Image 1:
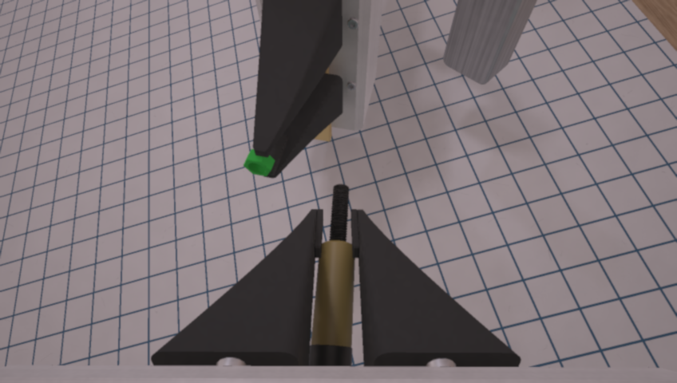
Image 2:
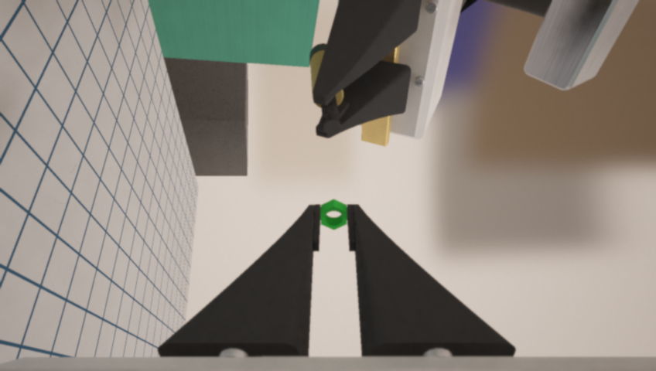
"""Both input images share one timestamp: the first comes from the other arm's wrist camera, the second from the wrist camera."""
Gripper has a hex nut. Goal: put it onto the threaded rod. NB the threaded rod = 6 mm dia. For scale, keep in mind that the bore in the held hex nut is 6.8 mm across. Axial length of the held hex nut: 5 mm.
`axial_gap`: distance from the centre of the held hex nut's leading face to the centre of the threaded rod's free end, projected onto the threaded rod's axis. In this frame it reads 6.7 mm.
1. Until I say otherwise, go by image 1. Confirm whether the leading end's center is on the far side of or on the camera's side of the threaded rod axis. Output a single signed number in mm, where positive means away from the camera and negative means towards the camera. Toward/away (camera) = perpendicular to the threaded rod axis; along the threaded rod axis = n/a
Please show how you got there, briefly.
Image 1: leading end at (256, 168), threaded rod at (341, 187)
Image 2: leading end at (333, 210), threaded rod at (332, 128)
Let g be the gap along the axis, d the offset away from image 1's camera, and s the offset to the right in image 1
s ≈ -31.6 mm
In image 1 it looks 5.1 mm out along the axis: 0.88 g - 0.47 d - 0.07 s = 5.1
In image 2 it looks -3.4 mm across the axis (right is positive): -1.0 d - 0.08 s = -3.4
Solving: g = 6.4 mm, d = 5.9 mm
Final answer: 5.9

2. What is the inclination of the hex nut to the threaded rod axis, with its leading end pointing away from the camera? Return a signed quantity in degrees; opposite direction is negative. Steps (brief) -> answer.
Leading end at (256, 168)
10 mm back along its center line: (265, 148)
If it were straight, that would be at (260, 146)
The difference has a component of 0.5 px away from the camera
At about 1.45 px/mm, that's 0.5 / 1.45 = 0.3 mm
Its rear end leans asin(0.3 / 10) = 2° that way, so its leading end points towards the camera
Final answer: -2

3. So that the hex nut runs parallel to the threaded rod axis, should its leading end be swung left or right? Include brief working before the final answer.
Leading end at (256, 168)
10 mm back along its center line: (265, 148)
If it were straight, that would be at (260, 146)
The difference has a component of 4.6 px right
At about 2.62 px/mm, that's 4.6 / 2.62 = 1.8 mm
Its rear end leans asin(1.8 / 10) = 10° that way, so its leading end points left
Final answer: right

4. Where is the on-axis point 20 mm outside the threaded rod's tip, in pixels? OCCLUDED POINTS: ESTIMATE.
(344, 142)

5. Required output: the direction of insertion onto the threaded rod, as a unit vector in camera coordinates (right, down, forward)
[-0.06, 0.88, -0.47]

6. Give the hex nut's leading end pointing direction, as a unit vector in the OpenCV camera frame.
[-0.23, 0.83, -0.51]

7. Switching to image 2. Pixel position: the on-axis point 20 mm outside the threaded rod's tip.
(337, 166)

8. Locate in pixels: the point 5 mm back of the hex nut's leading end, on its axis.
(333, 218)

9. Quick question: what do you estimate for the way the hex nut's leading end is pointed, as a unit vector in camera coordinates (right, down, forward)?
[0.01, -0.54, 0.84]

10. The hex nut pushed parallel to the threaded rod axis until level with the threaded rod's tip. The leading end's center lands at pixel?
(332, 197)

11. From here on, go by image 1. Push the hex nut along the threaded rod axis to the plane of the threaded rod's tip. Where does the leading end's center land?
(253, 184)
